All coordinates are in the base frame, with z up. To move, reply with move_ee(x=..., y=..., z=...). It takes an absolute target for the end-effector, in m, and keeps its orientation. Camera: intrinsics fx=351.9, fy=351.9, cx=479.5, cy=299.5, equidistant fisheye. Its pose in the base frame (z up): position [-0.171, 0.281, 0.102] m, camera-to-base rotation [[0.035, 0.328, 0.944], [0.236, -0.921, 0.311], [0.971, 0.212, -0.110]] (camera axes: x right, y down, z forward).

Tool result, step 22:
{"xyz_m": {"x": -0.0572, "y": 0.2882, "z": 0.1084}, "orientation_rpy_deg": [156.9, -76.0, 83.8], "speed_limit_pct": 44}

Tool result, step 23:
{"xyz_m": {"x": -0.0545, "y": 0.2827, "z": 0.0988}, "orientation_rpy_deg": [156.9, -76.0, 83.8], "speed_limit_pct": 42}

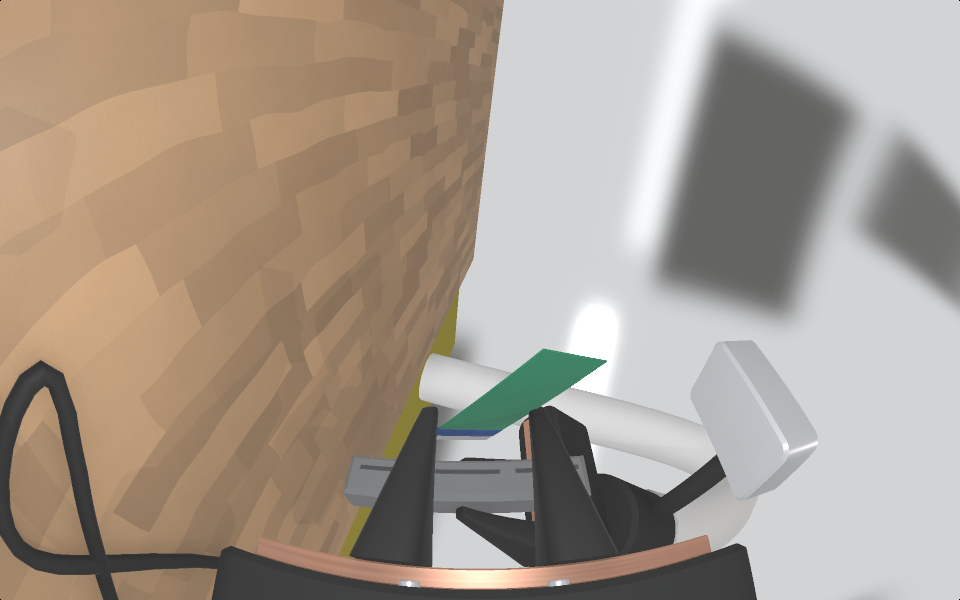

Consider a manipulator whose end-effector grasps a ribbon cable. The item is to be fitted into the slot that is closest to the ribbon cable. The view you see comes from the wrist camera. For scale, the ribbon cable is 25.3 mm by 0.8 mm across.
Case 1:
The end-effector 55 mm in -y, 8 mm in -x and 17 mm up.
move_ee(x=-0.0625, y=0.2277, z=0.1158)

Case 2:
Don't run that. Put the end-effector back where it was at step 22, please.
move_ee(x=-0.0572, y=0.2882, z=0.1084)
